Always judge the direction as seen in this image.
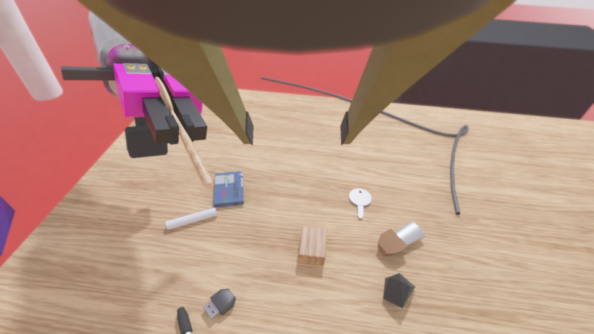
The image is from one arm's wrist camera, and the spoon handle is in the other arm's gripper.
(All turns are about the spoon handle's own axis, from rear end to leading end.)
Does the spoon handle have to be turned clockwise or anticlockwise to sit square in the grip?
clockwise
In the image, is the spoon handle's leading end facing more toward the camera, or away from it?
toward
